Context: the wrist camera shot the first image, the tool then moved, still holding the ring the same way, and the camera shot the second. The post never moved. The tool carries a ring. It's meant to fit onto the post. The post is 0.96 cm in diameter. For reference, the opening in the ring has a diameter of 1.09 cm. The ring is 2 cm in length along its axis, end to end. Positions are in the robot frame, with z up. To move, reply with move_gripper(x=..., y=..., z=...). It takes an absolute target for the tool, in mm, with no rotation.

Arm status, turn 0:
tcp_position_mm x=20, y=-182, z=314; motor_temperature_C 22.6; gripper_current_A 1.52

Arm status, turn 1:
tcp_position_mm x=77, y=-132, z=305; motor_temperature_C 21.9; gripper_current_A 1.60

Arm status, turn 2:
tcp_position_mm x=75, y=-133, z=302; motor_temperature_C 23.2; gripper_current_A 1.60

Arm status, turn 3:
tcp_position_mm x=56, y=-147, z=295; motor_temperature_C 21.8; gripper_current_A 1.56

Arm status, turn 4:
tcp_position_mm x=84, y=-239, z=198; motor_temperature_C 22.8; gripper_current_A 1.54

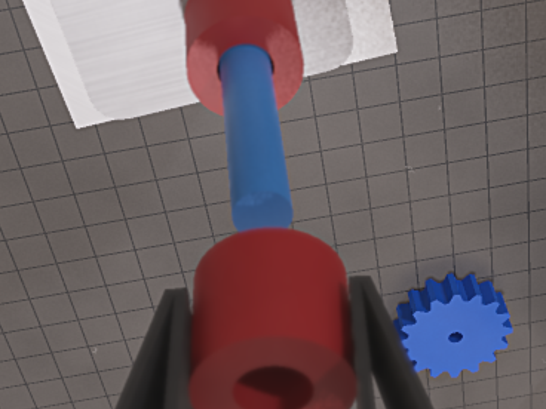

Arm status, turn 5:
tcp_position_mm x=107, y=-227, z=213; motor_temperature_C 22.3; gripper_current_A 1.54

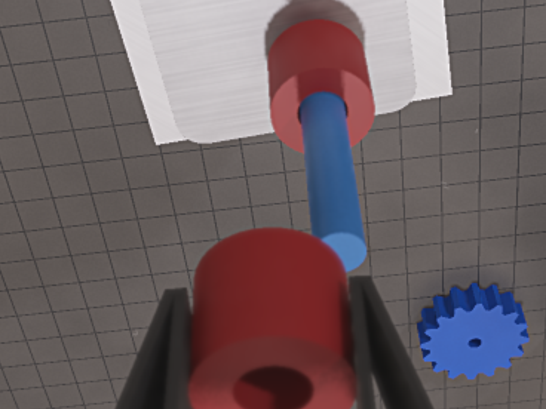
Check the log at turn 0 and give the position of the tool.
x=20, y=-182, z=314
